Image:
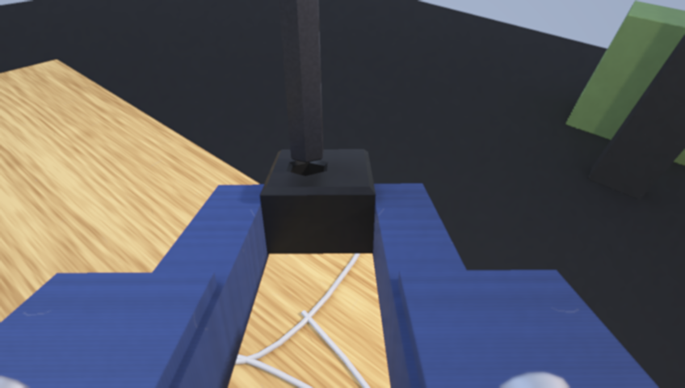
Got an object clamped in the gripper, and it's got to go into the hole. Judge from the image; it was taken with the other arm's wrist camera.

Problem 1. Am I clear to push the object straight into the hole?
Yes. It's lined up and straight, so guide it straight in.
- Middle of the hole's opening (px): [307, 166]
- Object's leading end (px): [307, 156]
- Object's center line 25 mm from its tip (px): [301, 35]
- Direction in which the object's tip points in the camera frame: [0.00, 0.88, 0.47]
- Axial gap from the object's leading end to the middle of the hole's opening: 2 mm
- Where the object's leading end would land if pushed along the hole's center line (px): [308, 166]
